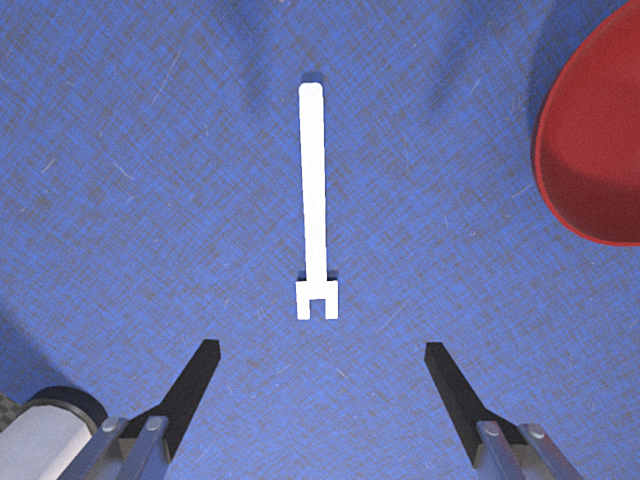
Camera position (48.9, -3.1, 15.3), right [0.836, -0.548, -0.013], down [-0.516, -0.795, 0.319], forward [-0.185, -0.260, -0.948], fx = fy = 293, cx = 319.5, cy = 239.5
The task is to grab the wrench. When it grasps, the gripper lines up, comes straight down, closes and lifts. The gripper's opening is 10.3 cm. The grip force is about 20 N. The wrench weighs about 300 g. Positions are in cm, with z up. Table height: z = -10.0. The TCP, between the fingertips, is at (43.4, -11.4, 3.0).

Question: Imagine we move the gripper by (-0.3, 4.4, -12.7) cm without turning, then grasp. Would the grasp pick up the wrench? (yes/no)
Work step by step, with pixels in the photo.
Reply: Open fingertips: (234, 218) and (351, 219)
Their height above the table: 0.3 cm
Way in: clear.
The fingers overlap it by 0.7 cm from their tips.
Width at the pads: 1.6 cm
Once gripped, the pads press on it head-on.
Weight: about 300 g
Center of mass: (315, 225), 0.5 cm horizontally from the middle of where it's gripped
The pads can hold that.
Answer: yes
